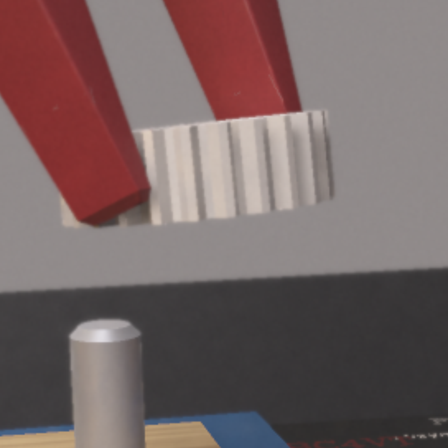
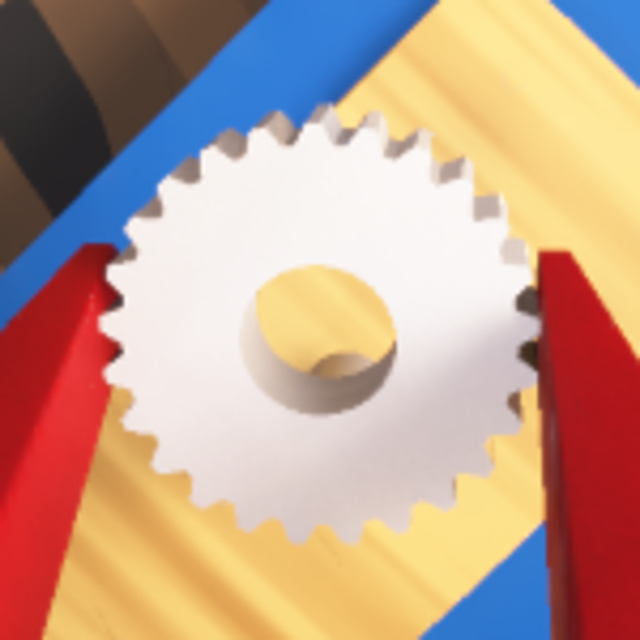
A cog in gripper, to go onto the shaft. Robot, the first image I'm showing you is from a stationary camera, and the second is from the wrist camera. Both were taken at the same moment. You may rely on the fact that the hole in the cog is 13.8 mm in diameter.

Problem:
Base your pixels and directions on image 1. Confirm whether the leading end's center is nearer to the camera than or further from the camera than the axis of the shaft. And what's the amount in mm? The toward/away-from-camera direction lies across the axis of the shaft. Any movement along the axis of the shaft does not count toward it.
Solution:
Nearer, 13.2 mm
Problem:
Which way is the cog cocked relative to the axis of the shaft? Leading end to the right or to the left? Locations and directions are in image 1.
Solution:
Right
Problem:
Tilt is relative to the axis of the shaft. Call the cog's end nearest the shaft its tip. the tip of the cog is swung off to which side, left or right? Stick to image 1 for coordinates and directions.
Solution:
right
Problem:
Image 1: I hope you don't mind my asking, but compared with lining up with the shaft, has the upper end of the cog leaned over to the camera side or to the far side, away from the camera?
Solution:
Far side
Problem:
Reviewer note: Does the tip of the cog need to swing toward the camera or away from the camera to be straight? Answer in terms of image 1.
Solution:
The tip needs to swing 3° away from the camera.
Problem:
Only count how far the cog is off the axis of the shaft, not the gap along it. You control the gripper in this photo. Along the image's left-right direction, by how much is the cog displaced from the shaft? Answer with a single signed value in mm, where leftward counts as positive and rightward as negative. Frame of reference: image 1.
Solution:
-14.5 mm
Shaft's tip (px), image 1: [104, 324]
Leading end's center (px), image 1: [197, 210]
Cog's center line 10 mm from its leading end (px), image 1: [190, 140]
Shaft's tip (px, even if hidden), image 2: [325, 457]
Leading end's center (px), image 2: [329, 307]
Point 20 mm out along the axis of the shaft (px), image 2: [308, 508]
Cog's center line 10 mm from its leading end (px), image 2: [320, 334]
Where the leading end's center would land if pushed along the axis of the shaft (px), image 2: [343, 278]
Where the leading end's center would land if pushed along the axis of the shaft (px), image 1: [202, 339]
